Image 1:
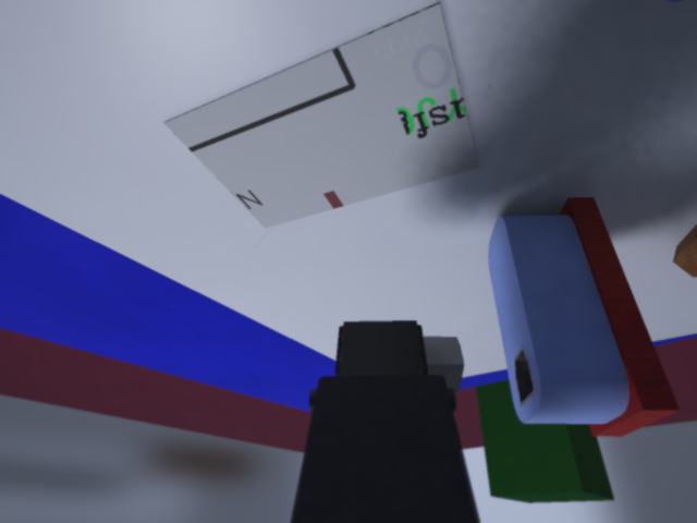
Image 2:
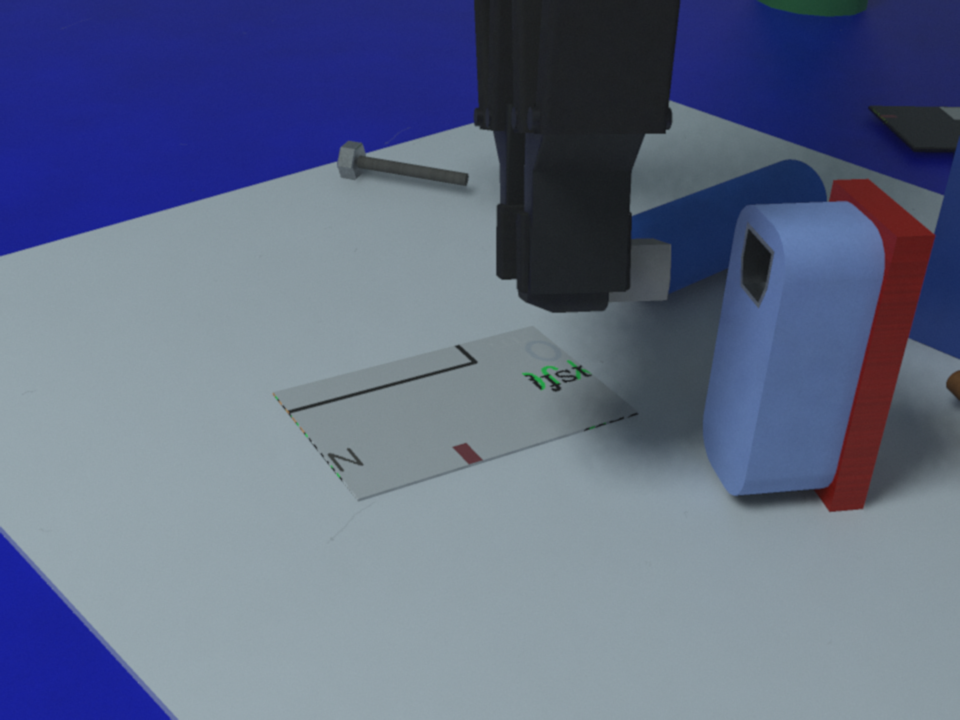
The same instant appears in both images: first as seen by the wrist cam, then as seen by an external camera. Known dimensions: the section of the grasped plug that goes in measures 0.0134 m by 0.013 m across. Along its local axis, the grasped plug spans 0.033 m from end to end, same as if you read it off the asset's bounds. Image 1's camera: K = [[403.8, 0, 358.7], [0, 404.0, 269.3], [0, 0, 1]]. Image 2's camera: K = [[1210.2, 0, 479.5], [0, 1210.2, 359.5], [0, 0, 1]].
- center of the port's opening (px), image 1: (522, 375)
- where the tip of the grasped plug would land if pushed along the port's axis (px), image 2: (744, 265)
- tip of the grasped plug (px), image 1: (458, 362)
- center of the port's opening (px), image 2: (755, 267)
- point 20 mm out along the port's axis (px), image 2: (672, 271)
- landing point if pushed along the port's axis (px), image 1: (526, 362)
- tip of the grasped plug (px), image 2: (661, 269)
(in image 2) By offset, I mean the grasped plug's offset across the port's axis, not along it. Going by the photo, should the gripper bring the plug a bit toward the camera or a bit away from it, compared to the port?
A bit toward the camera, 5.8 mm.
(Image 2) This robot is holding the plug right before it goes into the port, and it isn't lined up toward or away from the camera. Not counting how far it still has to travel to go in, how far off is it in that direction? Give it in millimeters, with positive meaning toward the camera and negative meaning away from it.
-5.8 mm
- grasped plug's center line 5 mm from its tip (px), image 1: (442, 362)
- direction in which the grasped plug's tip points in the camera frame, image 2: [0.99, -0.05, 0.16]
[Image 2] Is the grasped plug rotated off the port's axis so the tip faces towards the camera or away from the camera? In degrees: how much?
1 degree towards
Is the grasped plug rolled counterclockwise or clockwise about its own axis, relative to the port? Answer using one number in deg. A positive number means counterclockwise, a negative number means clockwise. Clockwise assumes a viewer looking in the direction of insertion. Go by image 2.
+19
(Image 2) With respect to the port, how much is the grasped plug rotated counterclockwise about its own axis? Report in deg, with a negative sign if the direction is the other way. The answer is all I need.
+19
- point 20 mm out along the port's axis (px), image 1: (458, 375)
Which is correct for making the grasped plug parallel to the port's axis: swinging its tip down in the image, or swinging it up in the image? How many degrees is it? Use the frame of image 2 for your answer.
1 degree up
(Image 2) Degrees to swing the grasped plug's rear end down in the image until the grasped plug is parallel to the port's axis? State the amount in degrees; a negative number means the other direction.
+1
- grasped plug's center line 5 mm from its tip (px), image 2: (640, 269)
